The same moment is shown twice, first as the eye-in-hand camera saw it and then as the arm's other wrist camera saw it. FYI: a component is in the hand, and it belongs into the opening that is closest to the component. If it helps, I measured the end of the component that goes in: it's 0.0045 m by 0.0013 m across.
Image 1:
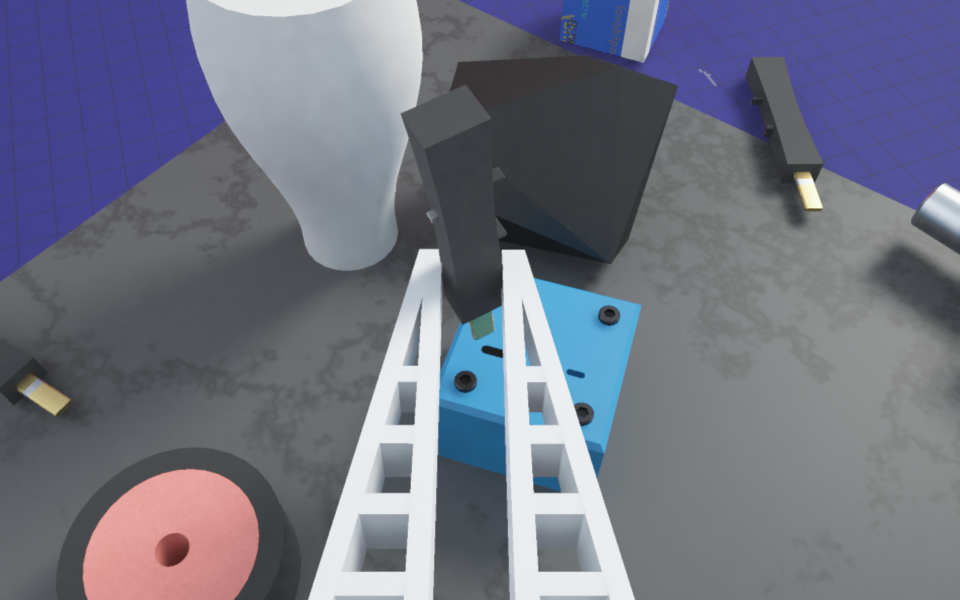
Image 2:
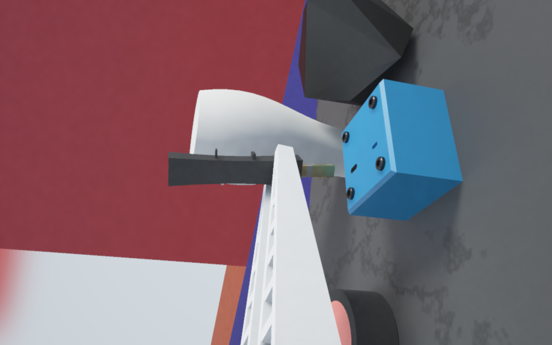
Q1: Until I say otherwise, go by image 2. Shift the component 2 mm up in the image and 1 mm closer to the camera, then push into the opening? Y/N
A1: No. Tilt the component's tail end 6° up in the image, pivoting on its tip. Twist it 45° clockwise, as seen from its tail end. Then make that move, and push it straight in.
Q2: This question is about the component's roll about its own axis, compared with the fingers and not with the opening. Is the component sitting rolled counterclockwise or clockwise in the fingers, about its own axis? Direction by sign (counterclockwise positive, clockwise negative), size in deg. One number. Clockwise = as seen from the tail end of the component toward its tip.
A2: 27
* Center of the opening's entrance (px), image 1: x=494, y=351
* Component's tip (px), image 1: x=483, y=333
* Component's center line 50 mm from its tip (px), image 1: x=450, y=143
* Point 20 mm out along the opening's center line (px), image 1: x=495, y=288
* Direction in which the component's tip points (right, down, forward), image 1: [0.09, 0.52, 0.85]
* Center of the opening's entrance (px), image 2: x=353, y=168
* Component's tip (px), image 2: x=333, y=171
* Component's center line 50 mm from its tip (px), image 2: x=184, y=169
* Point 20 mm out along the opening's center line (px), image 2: x=298, y=161
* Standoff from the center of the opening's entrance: 7 mm
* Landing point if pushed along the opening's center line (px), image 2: x=351, y=173
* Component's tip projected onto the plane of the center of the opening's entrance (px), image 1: x=483, y=353
